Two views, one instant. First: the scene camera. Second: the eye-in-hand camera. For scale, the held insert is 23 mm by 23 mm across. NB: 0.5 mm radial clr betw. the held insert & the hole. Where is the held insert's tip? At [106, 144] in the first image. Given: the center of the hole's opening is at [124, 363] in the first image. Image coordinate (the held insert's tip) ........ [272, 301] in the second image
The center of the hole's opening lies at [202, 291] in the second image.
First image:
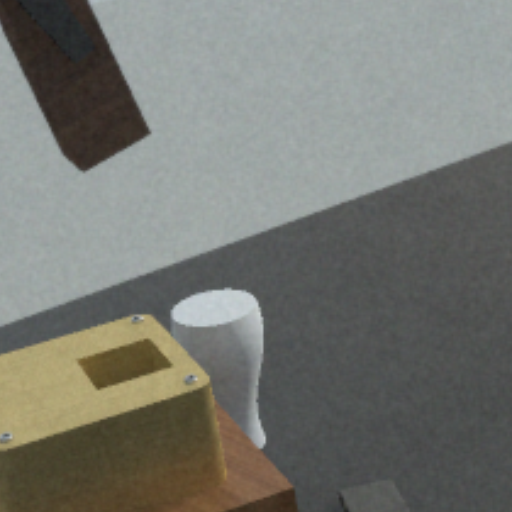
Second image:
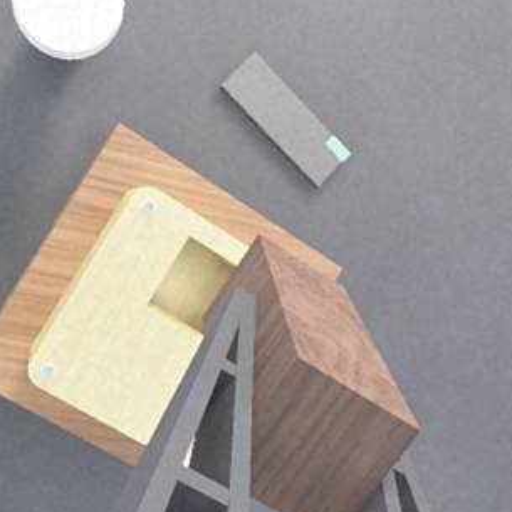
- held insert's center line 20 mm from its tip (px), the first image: [78, 85]
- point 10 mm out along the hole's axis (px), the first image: [118, 331]
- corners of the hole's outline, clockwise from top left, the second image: [189, 235], [256, 277], [214, 346], [146, 305]
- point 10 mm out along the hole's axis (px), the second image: [207, 294]
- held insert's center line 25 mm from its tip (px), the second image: [284, 343]
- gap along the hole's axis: 66 mm
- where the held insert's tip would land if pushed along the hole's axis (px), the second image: [219, 276]
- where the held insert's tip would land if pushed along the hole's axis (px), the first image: [145, 359]
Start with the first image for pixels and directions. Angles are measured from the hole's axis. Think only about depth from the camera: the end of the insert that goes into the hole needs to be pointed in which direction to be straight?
Toward the camera
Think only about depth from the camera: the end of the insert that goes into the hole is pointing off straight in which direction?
Away from the camera
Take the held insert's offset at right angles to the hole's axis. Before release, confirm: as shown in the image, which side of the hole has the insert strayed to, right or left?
Right
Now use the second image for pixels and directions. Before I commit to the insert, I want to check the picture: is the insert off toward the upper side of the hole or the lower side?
It's off toward the upper side in the picture.
